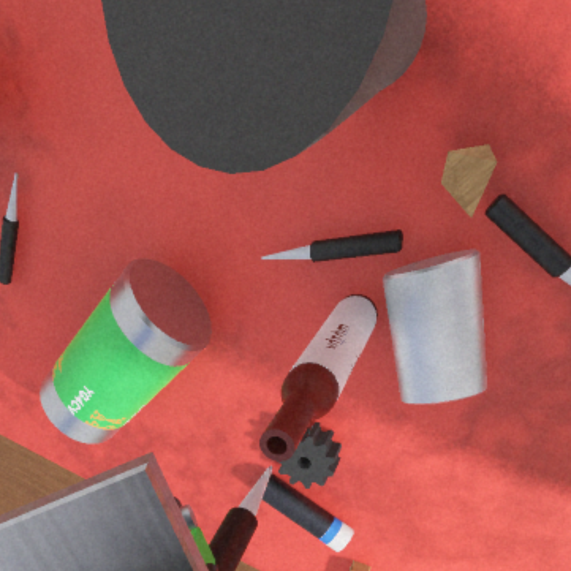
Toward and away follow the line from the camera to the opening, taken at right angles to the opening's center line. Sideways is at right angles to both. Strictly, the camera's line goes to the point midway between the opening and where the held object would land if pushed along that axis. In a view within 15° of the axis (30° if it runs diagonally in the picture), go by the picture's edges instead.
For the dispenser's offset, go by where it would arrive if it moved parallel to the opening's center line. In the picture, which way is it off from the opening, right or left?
right
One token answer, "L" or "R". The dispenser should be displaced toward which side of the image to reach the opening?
L
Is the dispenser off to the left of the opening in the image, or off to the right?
It's off to the right.
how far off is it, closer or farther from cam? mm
closer, 1.2 mm
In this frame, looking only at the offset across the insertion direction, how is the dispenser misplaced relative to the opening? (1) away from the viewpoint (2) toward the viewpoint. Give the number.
2
